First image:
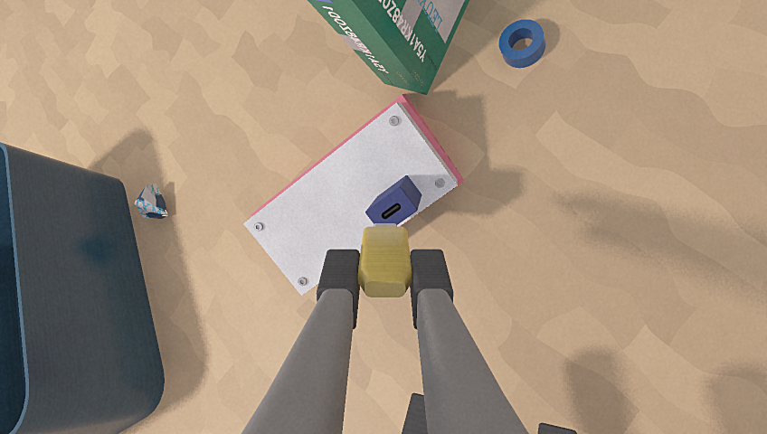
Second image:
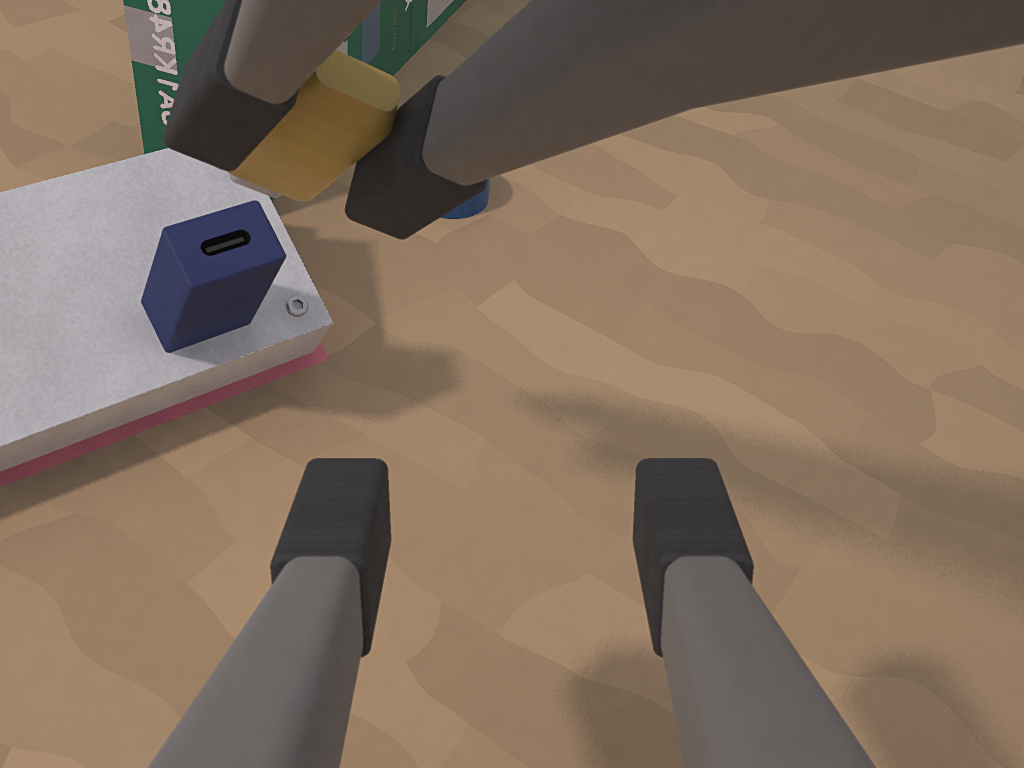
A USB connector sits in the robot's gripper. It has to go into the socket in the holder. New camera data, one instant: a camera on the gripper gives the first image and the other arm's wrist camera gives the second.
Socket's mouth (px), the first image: (391,211)
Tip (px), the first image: (384,226)
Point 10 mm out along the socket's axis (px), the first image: (387,217)
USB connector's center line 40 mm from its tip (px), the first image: (384,287)
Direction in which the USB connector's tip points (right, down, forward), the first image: [0.00, -0.38, 0.92]
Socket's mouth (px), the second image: (226,242)
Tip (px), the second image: (255,183)
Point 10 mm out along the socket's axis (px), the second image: (237,215)
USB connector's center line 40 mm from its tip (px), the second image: (356,82)
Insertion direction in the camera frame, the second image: [-0.39, 0.32, 0.86]
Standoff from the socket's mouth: 22 mm
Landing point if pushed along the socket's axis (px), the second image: (228,245)
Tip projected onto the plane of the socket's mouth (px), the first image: (392,212)
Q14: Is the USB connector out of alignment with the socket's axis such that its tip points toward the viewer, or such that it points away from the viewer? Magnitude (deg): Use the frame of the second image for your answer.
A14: Away, 8°
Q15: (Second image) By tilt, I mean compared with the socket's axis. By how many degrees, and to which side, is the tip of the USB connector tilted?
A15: 9° to the left
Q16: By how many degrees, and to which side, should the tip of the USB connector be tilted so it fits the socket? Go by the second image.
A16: 9° to the right
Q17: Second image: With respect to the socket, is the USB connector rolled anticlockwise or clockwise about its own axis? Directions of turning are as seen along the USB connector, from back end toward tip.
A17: Clockwise
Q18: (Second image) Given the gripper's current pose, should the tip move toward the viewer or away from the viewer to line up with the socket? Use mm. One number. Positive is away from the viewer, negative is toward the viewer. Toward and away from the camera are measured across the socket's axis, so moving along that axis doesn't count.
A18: 0
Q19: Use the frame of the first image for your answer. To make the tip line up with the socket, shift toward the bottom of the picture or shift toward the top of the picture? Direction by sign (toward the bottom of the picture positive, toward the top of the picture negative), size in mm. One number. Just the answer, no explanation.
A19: 0
